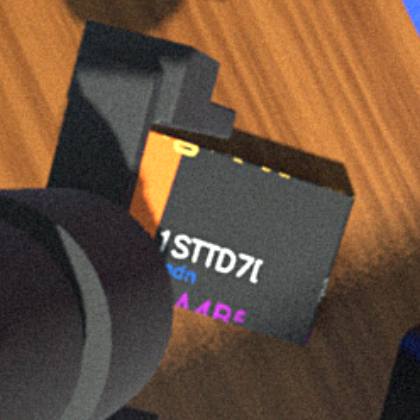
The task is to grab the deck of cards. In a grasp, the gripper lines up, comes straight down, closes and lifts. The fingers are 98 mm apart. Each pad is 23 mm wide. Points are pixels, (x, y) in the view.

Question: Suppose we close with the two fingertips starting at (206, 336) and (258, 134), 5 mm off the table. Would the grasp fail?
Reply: No.
